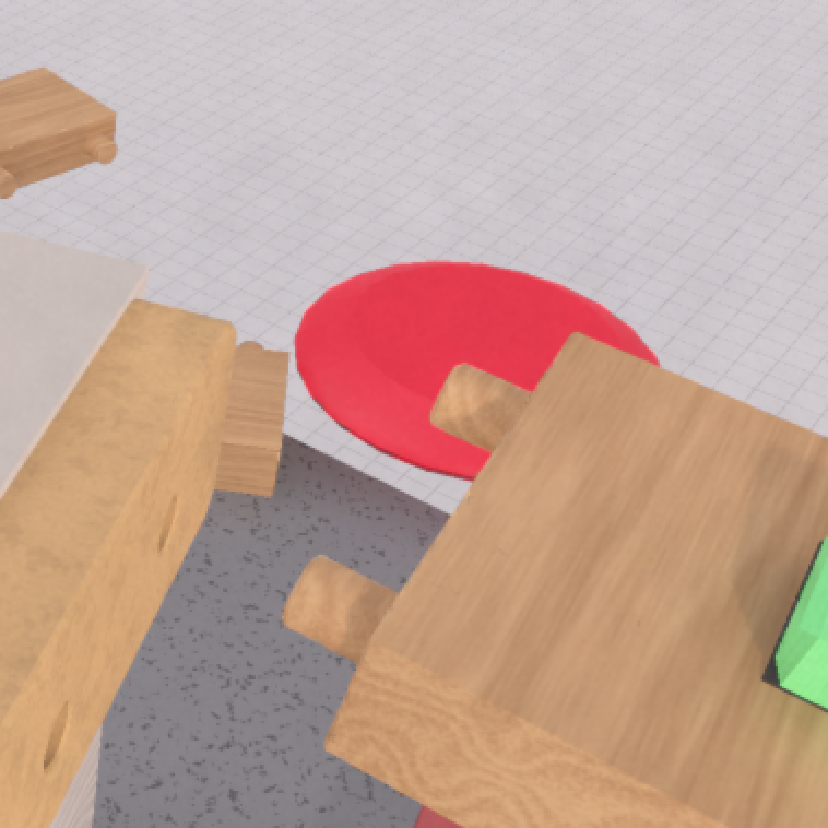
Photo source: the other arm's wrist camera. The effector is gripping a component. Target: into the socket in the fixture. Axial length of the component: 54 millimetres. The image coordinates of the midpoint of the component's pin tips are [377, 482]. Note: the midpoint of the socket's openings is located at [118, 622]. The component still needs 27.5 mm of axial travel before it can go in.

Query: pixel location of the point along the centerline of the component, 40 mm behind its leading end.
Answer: [732, 653]

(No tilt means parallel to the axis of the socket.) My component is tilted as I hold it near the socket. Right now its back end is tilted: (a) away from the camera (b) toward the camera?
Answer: b

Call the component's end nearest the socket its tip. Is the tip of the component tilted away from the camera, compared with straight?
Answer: Yes

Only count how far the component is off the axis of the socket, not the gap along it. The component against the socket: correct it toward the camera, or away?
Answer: away

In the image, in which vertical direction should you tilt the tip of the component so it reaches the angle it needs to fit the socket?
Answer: Down

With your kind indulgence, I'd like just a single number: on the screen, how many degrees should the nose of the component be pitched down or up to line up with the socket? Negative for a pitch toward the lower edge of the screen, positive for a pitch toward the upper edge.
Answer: -11°

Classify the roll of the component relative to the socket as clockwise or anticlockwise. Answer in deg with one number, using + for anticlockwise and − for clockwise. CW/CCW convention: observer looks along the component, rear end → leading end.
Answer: -1

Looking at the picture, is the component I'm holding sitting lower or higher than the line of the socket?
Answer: higher

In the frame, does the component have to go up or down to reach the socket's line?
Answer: It has to go down in the frame.
